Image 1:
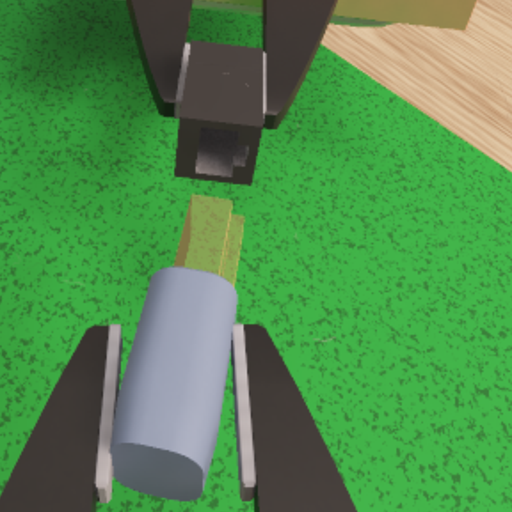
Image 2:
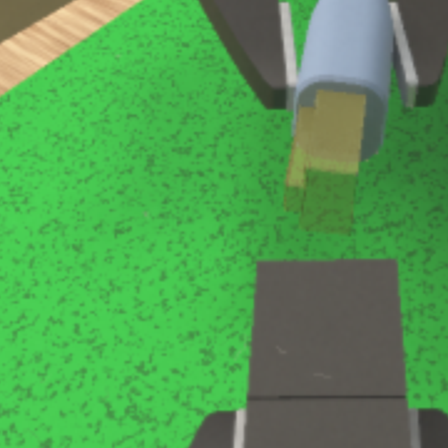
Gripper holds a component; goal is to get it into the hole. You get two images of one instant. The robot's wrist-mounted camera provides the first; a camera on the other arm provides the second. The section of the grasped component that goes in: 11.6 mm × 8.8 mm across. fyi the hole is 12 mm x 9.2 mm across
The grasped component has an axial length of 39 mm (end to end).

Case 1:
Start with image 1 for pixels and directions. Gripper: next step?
Tilt the component's rear end 6 degrees right, pivoting on its tip. Twist it 4 degrees clockwise, as seen from its rear end. Then guide it straight in.
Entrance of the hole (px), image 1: (216, 152)
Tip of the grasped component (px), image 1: (211, 219)
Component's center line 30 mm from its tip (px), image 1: (171, 400)
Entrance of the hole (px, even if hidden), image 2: (327, 304)
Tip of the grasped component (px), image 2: (327, 203)
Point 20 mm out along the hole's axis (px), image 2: (327, 175)
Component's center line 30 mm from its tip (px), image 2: (348, 56)
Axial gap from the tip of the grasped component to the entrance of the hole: 15.3 mm
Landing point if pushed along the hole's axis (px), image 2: (327, 305)
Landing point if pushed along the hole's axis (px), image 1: (216, 153)
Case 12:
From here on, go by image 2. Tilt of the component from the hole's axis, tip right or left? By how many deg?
Left, 6 degrees
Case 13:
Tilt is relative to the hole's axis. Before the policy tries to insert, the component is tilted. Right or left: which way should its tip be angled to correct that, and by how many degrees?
Right, 6 degrees
